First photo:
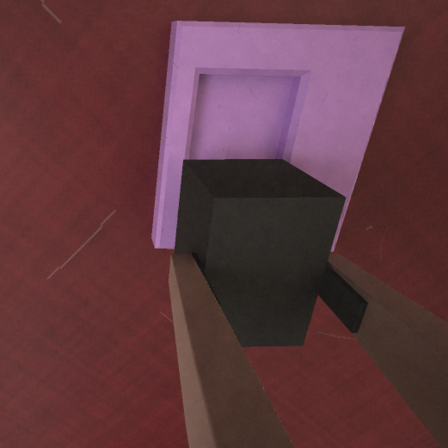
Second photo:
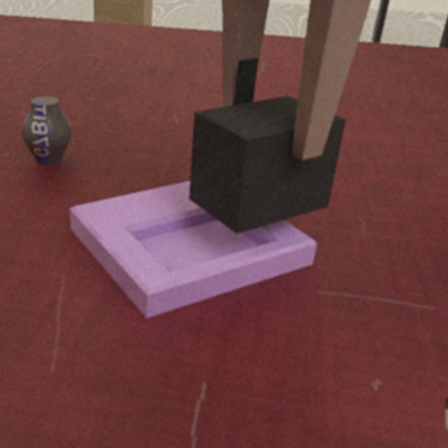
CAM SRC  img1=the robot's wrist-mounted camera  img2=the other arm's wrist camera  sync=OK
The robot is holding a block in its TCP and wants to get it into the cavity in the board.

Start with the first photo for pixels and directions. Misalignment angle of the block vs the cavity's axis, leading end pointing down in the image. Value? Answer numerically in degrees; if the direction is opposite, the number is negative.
0
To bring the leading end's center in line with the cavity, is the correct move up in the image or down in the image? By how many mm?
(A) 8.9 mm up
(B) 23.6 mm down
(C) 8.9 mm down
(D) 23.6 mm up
D
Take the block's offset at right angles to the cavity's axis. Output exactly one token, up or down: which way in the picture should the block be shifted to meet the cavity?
up
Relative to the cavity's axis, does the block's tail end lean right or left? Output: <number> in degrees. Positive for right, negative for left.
+1
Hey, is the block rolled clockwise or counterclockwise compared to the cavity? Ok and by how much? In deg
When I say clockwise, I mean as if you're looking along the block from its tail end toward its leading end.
1 deg counterclockwise
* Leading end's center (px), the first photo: (222, 225)
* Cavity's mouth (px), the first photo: (239, 149)
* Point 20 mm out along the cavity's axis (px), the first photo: (260, 165)
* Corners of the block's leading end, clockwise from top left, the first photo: (183, 159), (282, 159), (257, 281), (171, 282)
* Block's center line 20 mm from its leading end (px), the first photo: (242, 251)
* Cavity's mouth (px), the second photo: (200, 233)
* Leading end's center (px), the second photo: (258, 203)
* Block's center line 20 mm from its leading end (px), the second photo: (264, 156)
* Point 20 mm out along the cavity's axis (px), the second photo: (204, 188)
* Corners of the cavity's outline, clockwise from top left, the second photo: (130, 227), (224, 204), (272, 238), (171, 268)
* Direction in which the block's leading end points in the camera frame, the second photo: [-0.02, 0.85, 0.53]
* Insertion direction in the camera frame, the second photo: [-0.03, 0.84, 0.54]
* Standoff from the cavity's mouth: 10.4 mm
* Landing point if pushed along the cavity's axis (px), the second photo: (254, 225)
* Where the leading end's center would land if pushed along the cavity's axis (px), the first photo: (214, 213)
